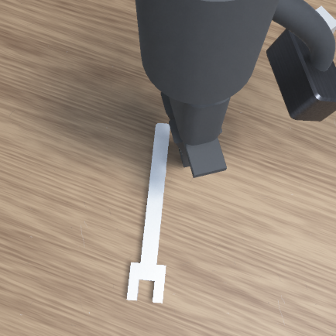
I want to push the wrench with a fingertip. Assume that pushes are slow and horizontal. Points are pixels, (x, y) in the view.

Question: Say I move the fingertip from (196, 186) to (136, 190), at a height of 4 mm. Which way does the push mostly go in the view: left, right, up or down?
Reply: left

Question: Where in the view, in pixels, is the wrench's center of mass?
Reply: (153, 216)

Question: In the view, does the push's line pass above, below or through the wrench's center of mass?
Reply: Above it

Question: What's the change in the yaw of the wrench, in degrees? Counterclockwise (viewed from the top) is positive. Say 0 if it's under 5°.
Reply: 21
